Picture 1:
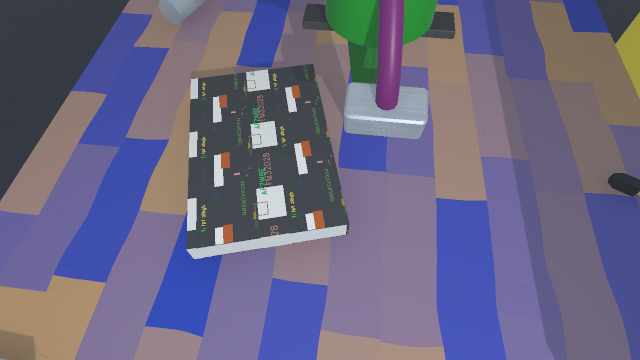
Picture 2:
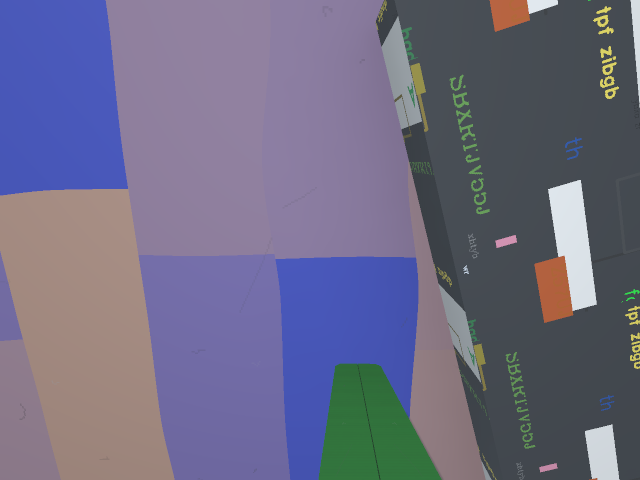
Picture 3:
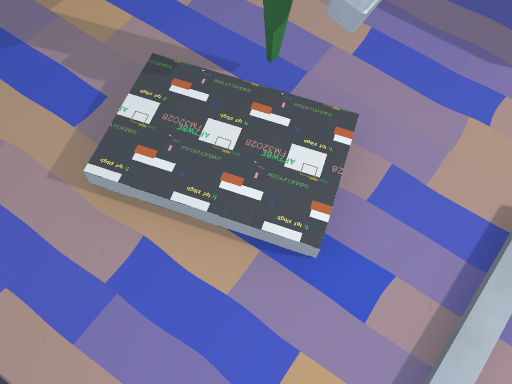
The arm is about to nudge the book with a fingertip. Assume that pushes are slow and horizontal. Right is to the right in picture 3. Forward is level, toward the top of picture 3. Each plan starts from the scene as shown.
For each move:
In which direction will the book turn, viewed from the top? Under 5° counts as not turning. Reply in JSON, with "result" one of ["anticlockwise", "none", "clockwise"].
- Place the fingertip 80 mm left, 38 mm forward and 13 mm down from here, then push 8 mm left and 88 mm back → {"result": "anticlockwise"}
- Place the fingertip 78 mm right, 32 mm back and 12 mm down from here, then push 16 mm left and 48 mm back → {"result": "clockwise"}
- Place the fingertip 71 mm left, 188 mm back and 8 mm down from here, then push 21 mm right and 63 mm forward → {"result": "none"}
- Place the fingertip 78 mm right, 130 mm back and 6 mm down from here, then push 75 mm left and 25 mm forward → {"result": "none"}
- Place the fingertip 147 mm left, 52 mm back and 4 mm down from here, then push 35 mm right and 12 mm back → {"result": "none"}
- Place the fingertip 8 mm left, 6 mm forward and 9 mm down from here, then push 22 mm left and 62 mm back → {"result": "none"}
